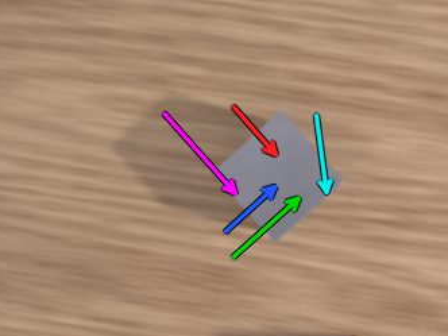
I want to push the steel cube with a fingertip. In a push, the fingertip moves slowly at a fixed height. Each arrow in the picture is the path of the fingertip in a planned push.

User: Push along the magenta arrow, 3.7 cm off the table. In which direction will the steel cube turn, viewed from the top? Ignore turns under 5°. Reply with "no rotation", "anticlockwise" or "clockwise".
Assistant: anticlockwise
